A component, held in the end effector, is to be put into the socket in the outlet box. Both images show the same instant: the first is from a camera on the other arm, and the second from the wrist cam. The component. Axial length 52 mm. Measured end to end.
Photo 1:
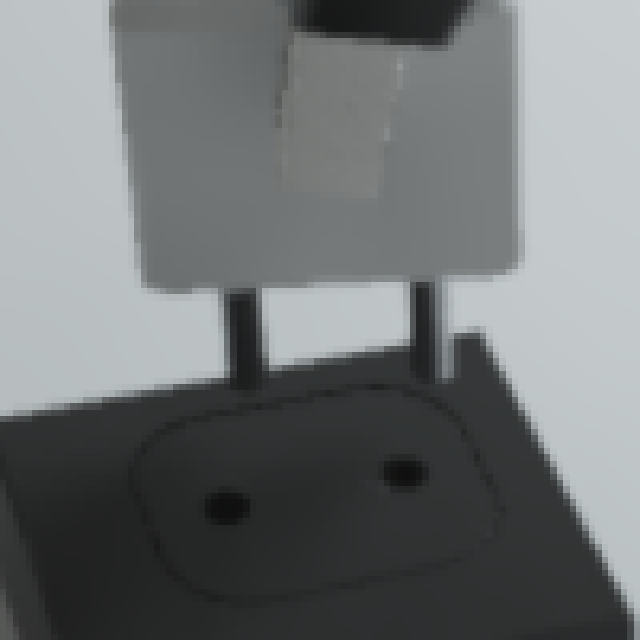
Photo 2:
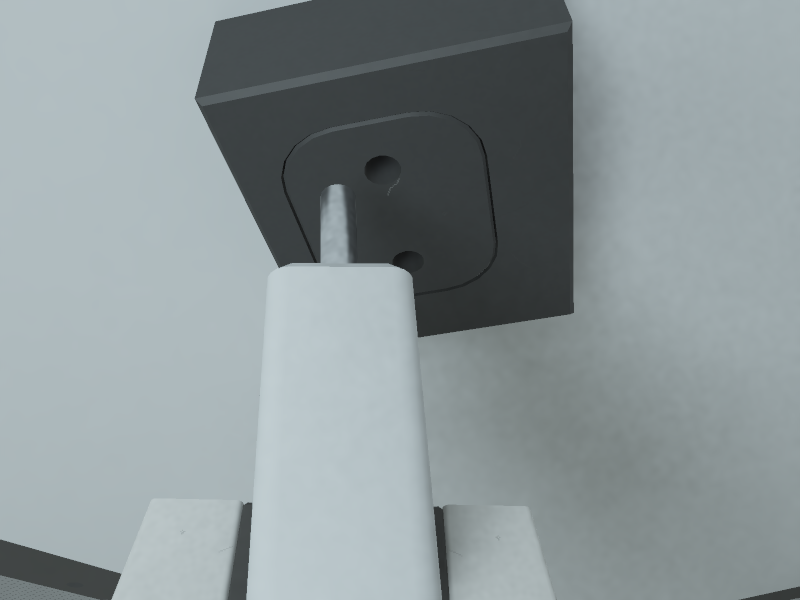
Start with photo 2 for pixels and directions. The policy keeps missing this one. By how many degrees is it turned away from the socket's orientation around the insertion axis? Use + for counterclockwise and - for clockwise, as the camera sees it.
-16°

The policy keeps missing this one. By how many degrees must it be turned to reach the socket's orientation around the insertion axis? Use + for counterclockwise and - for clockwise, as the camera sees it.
16°

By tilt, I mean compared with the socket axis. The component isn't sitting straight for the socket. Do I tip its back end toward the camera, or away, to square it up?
Toward

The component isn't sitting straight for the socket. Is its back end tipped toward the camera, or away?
Away

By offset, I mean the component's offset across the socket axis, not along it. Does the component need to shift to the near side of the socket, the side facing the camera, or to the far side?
far

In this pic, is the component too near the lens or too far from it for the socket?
Too near

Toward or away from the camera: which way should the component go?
Away from the camera

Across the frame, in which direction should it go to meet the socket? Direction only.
right

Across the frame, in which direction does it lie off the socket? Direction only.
left

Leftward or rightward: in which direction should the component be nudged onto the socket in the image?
Rightward
